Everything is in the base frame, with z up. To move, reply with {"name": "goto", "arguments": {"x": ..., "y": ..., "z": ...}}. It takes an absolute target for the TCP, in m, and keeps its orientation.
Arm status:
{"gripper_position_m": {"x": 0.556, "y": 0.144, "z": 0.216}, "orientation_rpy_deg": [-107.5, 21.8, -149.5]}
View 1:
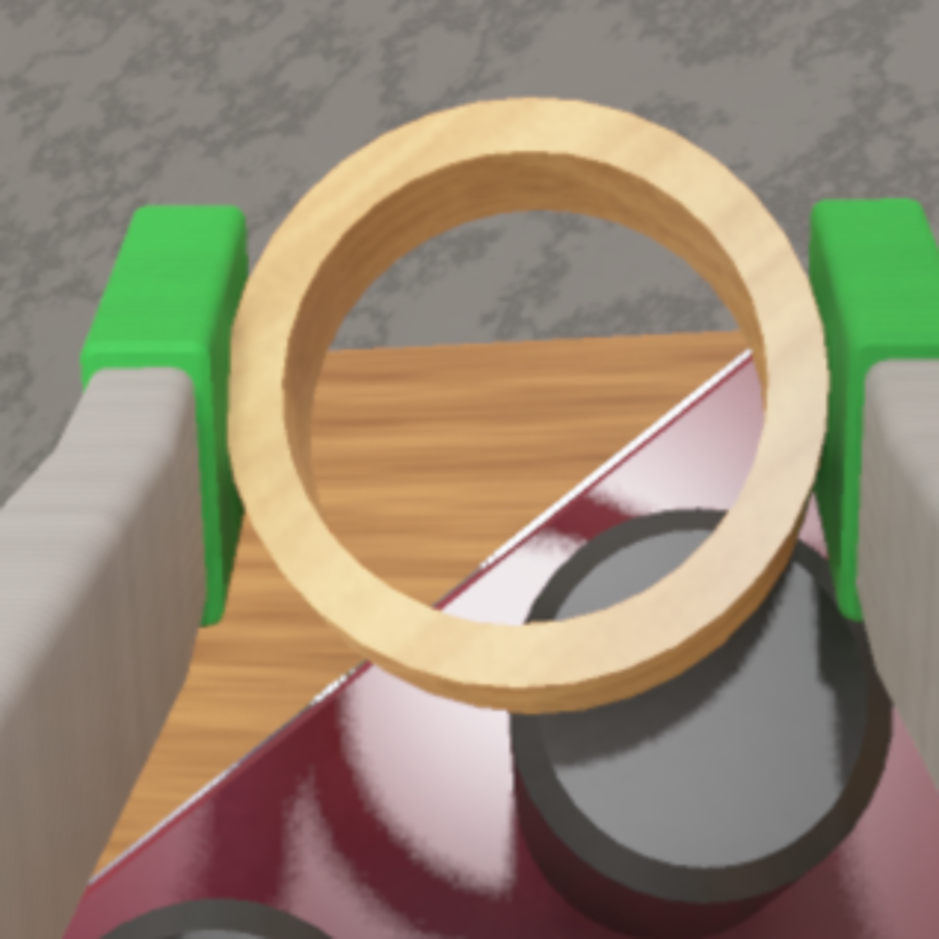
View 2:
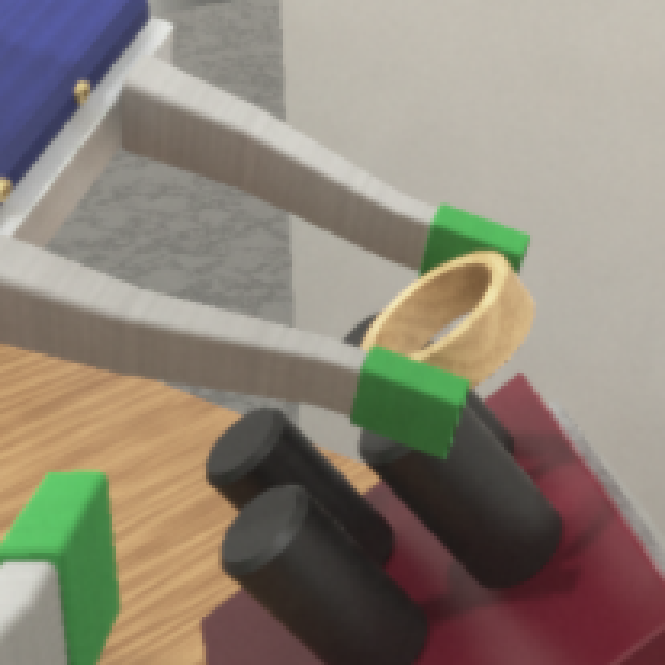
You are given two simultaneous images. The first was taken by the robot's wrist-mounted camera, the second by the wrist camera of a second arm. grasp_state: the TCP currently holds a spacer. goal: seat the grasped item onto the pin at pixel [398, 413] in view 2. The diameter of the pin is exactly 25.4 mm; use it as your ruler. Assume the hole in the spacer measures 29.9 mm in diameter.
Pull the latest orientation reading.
[-107.5, 21.8, -149.5]
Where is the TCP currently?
{"x": 0.556, "y": 0.144, "z": 0.216}
